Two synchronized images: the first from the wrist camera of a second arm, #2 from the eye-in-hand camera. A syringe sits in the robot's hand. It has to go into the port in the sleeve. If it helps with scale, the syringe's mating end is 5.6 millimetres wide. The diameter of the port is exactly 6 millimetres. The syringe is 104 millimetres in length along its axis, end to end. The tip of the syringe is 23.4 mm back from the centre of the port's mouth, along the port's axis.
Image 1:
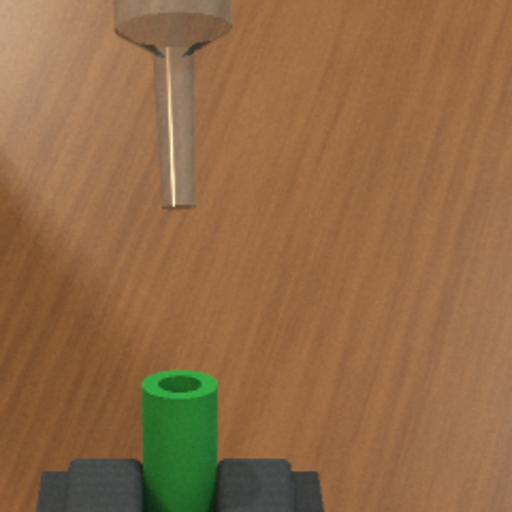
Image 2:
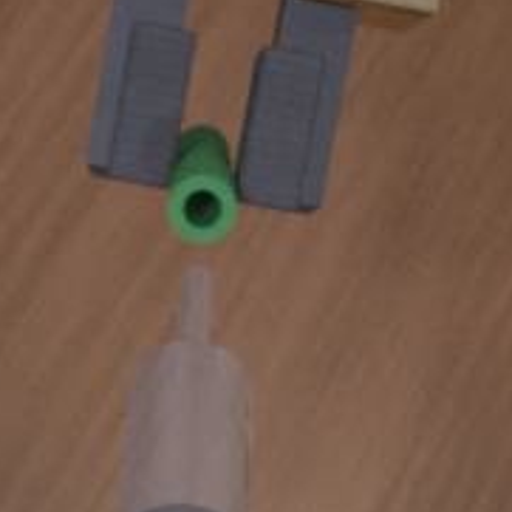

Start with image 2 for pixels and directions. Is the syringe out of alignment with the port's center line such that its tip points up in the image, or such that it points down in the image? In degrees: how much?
22 degrees up
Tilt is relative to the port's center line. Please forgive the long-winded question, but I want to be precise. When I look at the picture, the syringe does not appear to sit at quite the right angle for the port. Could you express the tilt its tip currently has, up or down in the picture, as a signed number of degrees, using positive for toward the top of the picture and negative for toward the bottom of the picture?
+22°
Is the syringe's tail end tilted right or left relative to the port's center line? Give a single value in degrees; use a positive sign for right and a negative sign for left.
-2
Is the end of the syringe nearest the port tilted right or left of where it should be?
right
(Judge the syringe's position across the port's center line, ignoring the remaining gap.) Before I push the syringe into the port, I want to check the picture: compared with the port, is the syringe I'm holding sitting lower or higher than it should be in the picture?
lower
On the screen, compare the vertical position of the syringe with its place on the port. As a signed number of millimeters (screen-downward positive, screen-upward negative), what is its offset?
+4.7 mm
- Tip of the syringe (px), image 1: (178, 207)
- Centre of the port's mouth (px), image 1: (180, 384)
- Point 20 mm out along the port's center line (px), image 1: (180, 241)
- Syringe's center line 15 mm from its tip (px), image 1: (175, 94)
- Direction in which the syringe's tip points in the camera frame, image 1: [0.03, 1.00, 0.00]
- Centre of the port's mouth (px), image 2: (202, 209)
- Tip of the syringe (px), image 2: (198, 278)
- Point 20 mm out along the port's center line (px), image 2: (203, 240)
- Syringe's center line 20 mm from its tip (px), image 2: (192, 370)
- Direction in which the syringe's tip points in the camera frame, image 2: [0.05, -0.67, 0.74]
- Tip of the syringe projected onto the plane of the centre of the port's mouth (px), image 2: (197, 239)
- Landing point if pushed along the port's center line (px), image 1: (178, 371)
